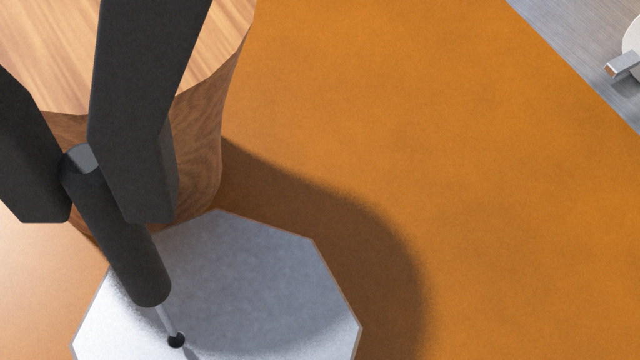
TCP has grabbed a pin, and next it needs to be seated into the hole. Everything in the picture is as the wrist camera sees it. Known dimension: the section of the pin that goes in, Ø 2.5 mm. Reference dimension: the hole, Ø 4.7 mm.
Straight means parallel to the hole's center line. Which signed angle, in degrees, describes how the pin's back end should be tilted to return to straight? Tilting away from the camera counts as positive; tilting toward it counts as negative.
-3°
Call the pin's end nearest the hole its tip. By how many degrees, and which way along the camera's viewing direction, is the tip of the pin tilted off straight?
3° toward the camera
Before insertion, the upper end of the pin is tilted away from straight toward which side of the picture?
Left
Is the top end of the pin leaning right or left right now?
Left
